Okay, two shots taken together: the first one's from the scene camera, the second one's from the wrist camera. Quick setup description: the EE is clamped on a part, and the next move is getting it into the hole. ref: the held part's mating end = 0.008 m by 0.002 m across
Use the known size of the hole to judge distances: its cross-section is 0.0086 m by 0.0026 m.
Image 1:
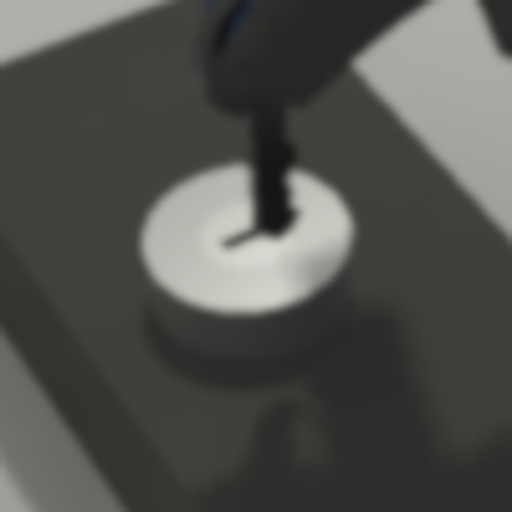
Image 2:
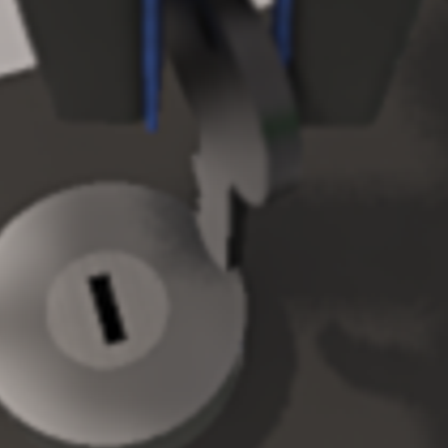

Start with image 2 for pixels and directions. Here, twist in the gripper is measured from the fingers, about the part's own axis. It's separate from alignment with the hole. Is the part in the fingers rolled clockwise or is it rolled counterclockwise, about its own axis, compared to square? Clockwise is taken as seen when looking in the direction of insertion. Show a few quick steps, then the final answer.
Across its bottom, its midline runs from (208, 250) to (225, 243)
Square in the fingers, that would run from (208, 247) to (226, 247)
So it's rolled about 27° counterclockwise
Answer: counterclockwise
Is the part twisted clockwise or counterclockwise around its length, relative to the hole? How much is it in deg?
counterclockwise, 9°
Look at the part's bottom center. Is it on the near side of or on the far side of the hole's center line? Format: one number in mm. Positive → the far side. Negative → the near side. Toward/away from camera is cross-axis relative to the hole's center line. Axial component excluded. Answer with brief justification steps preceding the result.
Image 2: bottom at (217, 247), hole at (107, 308)
Image 1: bottom at (279, 235), hole at (247, 236)
Let g be the gap along the axis, d the offset away from image 2's camera, and s the offset to the right in image 2
s ≈ 12.7 mm
In image 2 it looks 4.0 mm out along the axis: 0.35 g + 0.93 d - 0.12 s = 4.0
In image 1 it looks -0.3 mm out along the axis: 0.72 g + 0.16 d - 0.67 s = -0.3
Solving: g = 11.0 mm, d = 1.8 mm
Answer: 1.8
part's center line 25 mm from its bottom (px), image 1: (269, 105)
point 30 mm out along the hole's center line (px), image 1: (233, 86)
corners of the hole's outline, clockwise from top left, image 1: (218, 241), (267, 220), (275, 230), (226, 251)
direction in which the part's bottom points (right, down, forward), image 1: [0.03, 0.70, 0.71]
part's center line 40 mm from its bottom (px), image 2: (222, 45)
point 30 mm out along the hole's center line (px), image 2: (84, 196)
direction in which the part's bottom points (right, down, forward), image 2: [0.02, 0.38, 0.92]
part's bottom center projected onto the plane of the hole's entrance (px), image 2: (216, 284)
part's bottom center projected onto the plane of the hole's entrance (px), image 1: (283, 288)
